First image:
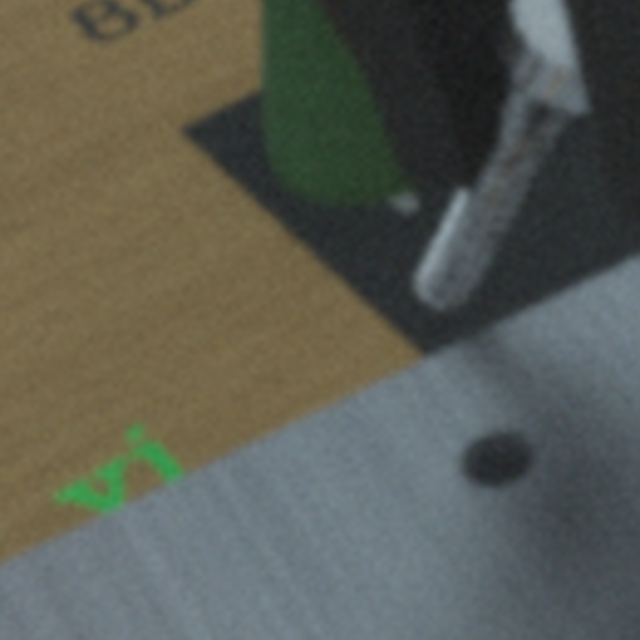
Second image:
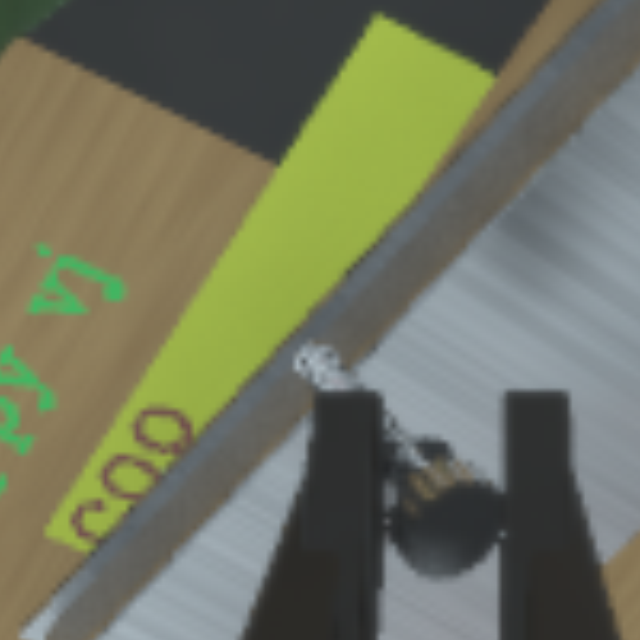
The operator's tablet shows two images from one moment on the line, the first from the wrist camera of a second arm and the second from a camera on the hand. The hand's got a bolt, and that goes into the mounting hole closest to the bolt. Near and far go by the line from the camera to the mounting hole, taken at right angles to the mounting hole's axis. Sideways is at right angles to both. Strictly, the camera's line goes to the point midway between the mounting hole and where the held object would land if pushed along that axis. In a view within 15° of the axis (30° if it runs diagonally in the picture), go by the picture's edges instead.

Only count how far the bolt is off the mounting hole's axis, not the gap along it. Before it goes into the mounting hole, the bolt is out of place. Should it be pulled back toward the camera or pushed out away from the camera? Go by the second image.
Pushed out

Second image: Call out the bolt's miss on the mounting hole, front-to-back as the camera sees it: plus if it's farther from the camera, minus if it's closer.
-12.4 mm

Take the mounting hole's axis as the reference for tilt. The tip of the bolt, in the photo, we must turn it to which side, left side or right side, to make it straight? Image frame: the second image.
right

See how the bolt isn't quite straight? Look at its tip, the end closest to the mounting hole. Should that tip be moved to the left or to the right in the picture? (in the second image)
Right

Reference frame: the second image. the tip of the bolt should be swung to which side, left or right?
right

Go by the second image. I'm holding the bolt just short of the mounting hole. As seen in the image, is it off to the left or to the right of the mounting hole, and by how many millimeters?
To the left, 12.2 mm

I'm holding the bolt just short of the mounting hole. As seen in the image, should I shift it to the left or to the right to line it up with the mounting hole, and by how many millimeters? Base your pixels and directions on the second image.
To the right, 12.2 mm

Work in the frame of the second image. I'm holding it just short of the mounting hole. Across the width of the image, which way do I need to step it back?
To the right.

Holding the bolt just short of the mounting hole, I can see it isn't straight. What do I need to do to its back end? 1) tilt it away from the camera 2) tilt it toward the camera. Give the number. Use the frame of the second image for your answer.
1

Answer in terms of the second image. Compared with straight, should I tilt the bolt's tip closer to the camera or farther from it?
Closer to the camera.

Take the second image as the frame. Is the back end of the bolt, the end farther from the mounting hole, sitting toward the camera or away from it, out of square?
Toward the camera
